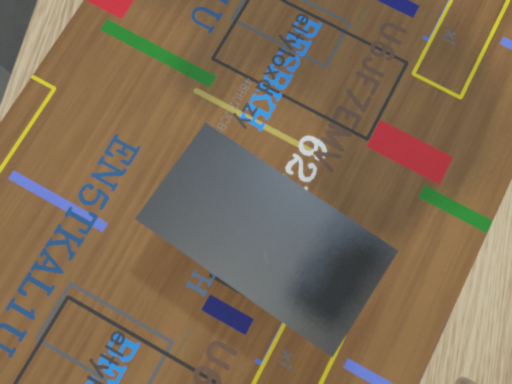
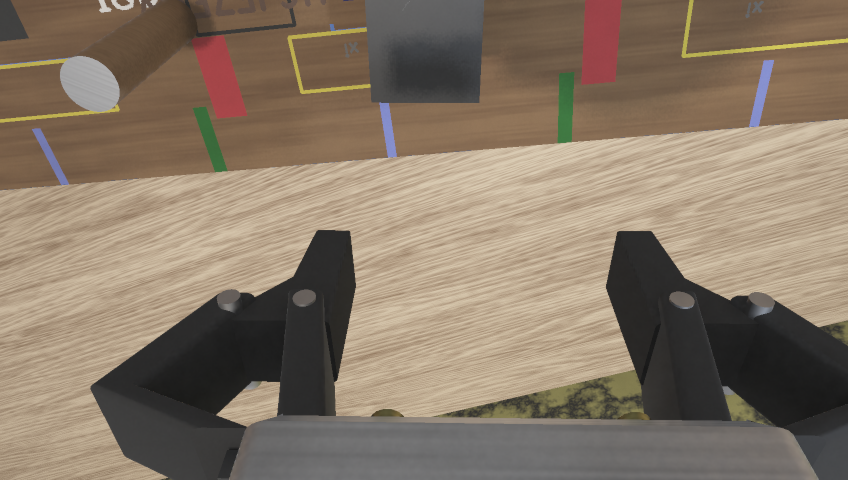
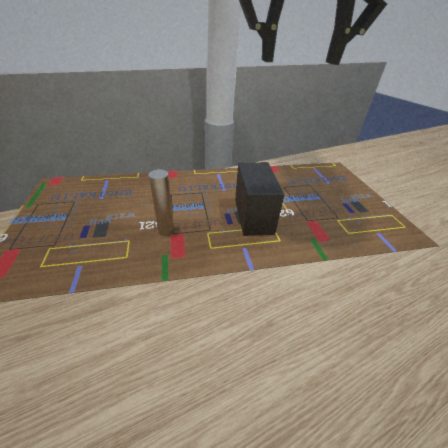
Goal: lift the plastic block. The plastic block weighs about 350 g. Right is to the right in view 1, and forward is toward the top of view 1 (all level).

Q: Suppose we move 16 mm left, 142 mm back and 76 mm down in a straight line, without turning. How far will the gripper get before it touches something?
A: All the way
